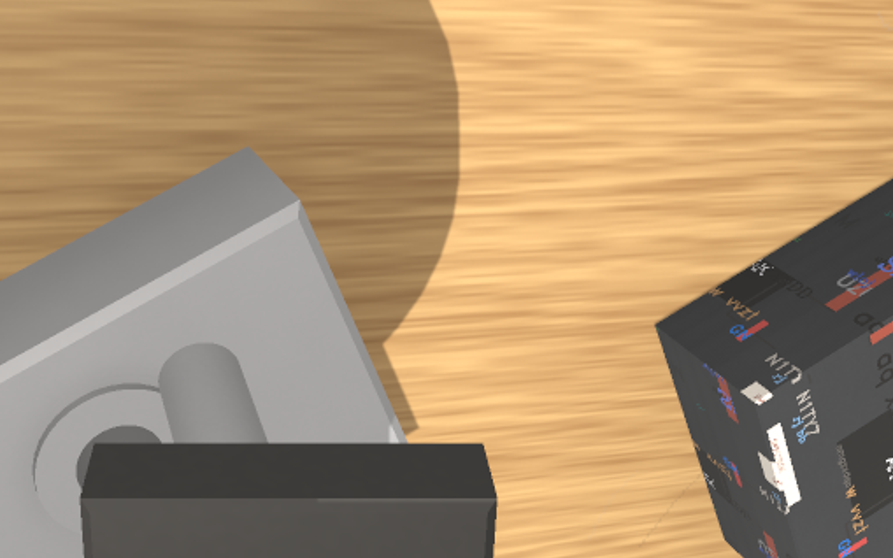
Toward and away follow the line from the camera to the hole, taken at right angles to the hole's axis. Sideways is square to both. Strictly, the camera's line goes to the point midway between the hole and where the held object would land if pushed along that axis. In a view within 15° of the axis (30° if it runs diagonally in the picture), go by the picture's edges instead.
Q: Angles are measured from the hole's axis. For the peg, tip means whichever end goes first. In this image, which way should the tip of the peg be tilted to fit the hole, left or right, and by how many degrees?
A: Left, 8 degrees
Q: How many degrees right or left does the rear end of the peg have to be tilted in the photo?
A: 8° right.
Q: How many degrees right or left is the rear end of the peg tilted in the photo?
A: 8° left.
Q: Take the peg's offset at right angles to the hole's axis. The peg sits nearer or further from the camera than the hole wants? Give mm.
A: Nearer, 18 mm.
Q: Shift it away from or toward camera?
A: Away
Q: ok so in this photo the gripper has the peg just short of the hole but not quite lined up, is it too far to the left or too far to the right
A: too far to the right
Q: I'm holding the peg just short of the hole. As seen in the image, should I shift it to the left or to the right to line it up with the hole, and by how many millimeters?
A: To the left, 16 mm
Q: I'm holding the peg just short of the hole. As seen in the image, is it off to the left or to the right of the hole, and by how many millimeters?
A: To the right, 16 mm
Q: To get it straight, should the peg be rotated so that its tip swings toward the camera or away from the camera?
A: Away from the camera
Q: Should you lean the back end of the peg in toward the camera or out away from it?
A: toward
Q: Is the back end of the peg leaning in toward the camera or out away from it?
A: away
